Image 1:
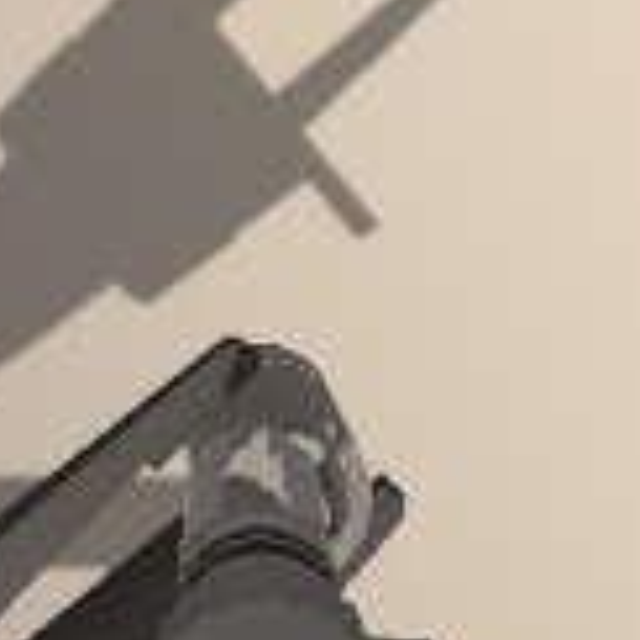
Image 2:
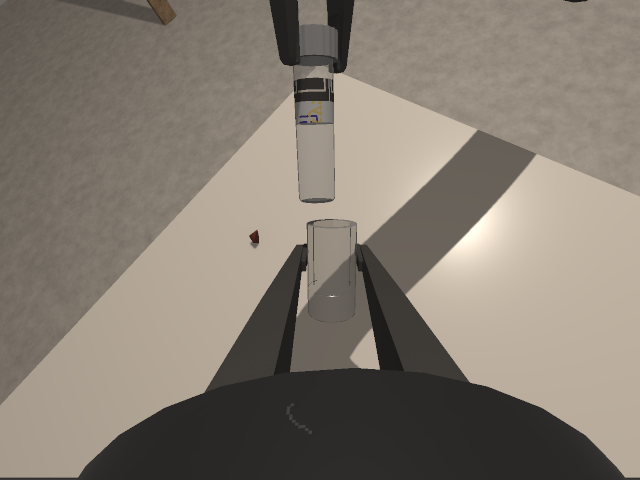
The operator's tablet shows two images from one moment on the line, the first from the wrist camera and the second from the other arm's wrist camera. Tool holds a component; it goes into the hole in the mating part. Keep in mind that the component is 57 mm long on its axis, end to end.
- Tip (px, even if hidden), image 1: (251, 487)
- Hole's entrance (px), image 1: (282, 501)
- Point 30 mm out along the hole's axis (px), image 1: (308, 590)
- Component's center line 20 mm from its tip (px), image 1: (255, 549)
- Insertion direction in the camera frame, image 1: [-0.06, -0.36, 0.93]
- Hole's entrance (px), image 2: (331, 223)
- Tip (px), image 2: (317, 200)
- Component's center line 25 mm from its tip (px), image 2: (315, 132)
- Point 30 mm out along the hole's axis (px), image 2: (332, 143)
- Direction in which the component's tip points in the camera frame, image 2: [0.02, 0.96, 0.29]
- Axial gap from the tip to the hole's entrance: 9 mm
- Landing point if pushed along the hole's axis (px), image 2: (317, 223)
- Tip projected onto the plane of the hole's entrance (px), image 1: (246, 465)
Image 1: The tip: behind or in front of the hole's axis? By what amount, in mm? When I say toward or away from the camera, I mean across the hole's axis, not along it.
In front, 5 mm
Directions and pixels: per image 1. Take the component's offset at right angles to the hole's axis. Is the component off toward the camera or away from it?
toward
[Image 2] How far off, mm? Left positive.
6 mm
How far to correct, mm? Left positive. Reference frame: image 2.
-6 mm
